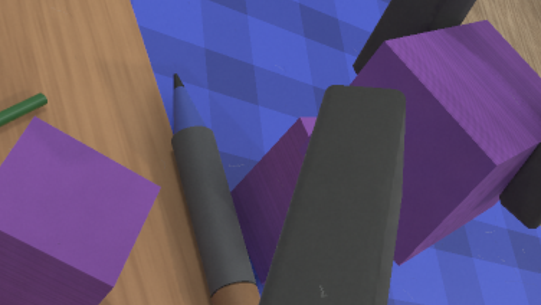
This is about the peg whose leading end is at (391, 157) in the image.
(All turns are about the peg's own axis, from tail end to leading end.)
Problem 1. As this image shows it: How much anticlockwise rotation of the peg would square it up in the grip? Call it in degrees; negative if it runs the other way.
7

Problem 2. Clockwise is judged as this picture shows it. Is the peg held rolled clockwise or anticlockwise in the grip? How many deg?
clockwise, 7°

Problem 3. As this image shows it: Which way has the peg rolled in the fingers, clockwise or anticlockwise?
clockwise

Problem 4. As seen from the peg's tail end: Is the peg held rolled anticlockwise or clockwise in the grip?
anticlockwise
